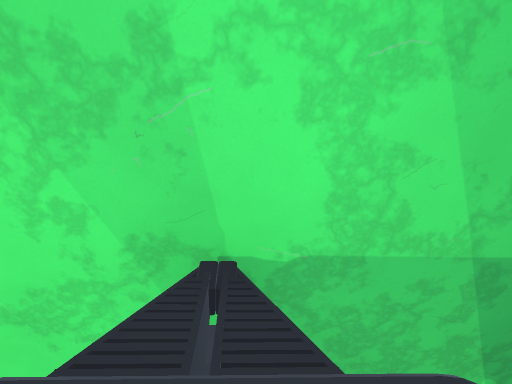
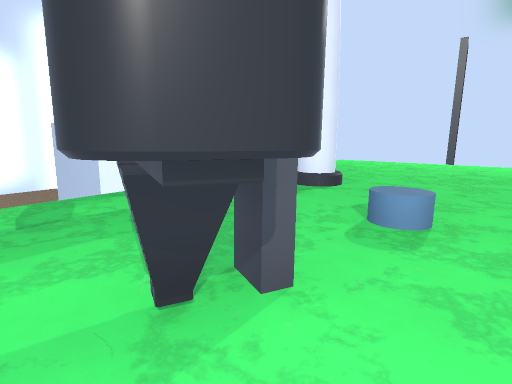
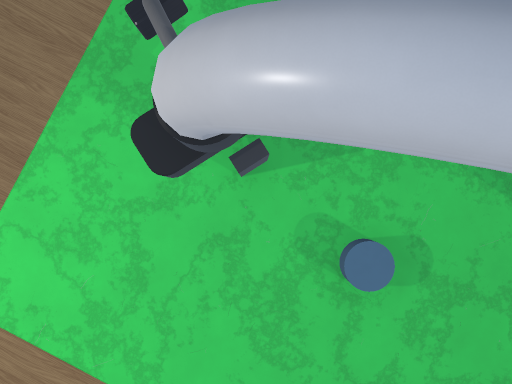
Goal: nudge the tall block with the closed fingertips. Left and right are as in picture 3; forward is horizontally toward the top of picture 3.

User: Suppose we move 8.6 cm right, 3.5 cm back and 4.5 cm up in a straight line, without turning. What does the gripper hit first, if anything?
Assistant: The tall block
